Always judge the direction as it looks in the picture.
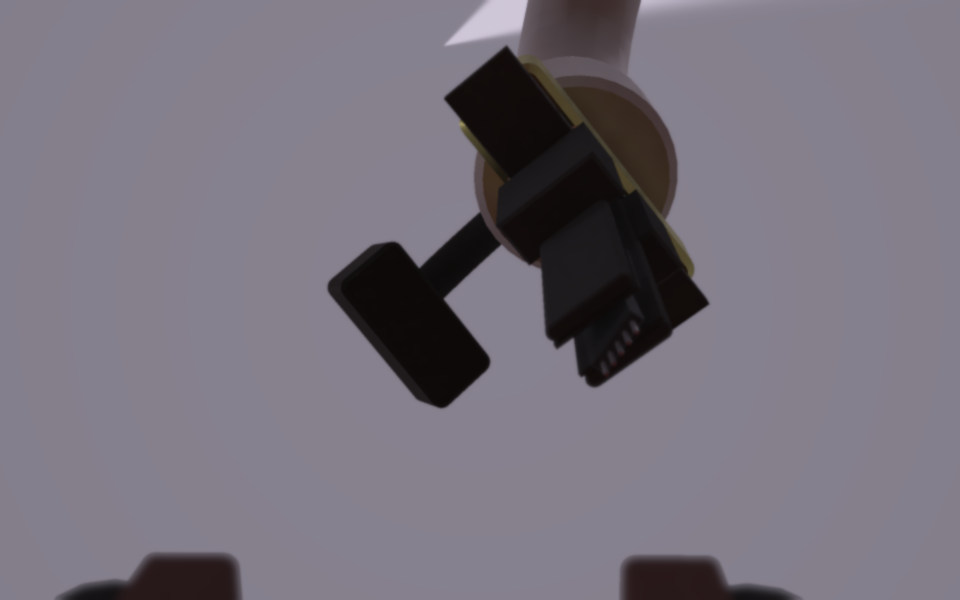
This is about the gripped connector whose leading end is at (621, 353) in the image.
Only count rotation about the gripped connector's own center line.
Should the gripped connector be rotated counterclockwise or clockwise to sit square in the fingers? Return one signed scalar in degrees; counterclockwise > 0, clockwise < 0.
-18
